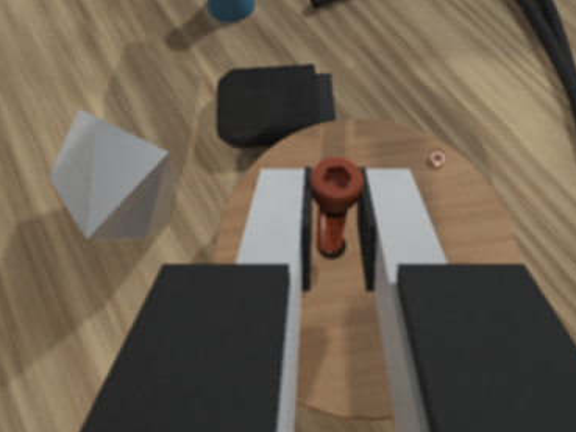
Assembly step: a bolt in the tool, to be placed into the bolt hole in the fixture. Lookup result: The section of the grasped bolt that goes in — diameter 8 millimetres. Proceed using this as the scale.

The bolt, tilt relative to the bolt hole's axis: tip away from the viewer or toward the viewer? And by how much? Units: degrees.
4° toward
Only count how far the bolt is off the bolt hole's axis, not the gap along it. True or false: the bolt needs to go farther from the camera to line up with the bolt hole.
True
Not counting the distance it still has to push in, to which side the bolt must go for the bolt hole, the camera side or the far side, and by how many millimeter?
To the far side, 1.2 mm.
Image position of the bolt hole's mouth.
(331, 244)
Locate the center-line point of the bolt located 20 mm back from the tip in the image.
(332, 210)
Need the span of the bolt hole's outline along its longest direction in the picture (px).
30
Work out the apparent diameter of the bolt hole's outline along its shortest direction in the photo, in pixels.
29
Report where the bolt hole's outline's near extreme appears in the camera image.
(330, 259)
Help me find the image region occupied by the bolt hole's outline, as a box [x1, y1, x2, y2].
[316, 230, 346, 259]
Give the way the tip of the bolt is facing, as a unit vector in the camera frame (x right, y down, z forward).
[-0.04, 0.57, 0.82]
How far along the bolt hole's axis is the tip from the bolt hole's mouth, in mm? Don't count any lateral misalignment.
8.3 mm
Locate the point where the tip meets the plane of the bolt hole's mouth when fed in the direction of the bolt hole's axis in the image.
(328, 248)
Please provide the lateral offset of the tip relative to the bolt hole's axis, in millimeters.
1.5
